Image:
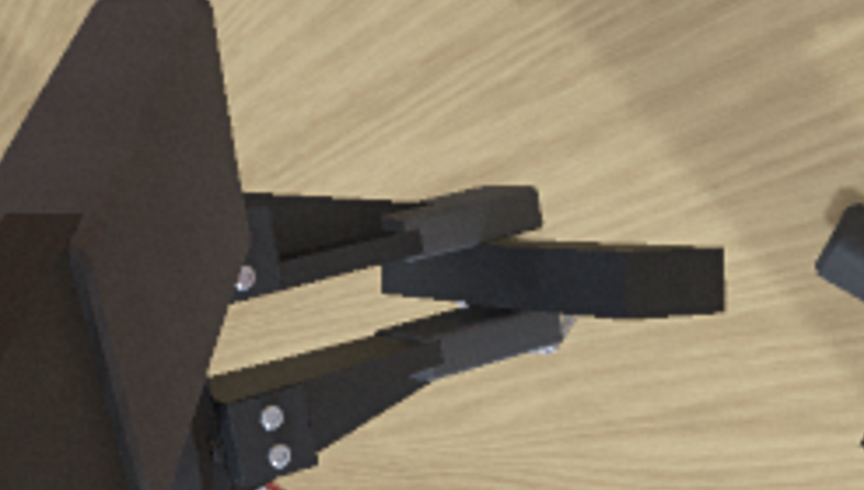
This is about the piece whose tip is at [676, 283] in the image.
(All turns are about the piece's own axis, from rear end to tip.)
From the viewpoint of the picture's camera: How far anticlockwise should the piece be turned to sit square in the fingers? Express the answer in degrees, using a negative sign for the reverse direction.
11
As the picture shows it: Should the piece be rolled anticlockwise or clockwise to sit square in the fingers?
Anticlockwise
